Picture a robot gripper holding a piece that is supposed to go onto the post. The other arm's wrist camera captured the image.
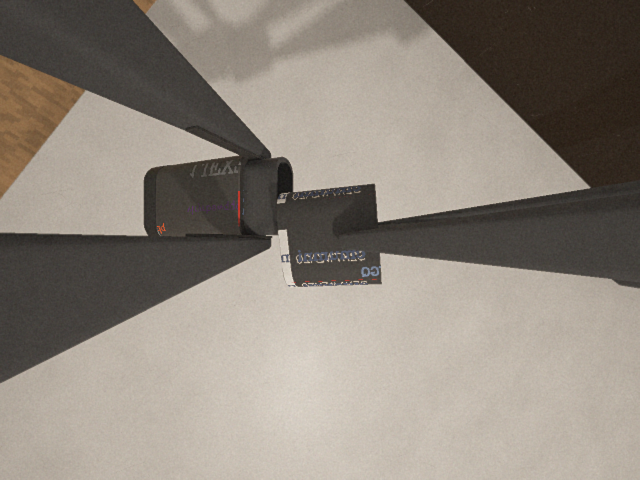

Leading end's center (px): [287, 240]
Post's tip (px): [285, 196]
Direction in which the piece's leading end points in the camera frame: [-0.98, 0.07, 0.21]
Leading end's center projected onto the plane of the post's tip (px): [281, 240]
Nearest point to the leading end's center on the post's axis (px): [291, 196]
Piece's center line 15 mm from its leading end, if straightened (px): [324, 240]
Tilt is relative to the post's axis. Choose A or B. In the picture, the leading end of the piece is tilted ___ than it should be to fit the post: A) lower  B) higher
A
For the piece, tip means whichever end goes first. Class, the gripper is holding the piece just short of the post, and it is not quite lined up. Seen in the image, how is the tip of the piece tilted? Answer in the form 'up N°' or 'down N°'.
down 3°
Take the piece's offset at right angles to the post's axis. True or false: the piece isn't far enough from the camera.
True
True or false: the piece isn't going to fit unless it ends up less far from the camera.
False
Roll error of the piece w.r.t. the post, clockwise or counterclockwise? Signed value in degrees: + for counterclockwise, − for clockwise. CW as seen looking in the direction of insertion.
9
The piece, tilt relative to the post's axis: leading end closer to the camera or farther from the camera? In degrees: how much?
Closer, 10 deg
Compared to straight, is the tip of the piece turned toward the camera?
Yes
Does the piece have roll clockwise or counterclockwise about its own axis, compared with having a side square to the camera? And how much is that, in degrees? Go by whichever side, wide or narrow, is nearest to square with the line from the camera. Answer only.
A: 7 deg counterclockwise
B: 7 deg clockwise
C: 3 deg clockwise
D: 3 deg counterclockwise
A
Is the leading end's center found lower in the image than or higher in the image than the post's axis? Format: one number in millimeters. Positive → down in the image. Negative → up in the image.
16.8
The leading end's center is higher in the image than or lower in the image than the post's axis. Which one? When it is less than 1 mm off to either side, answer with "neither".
Lower
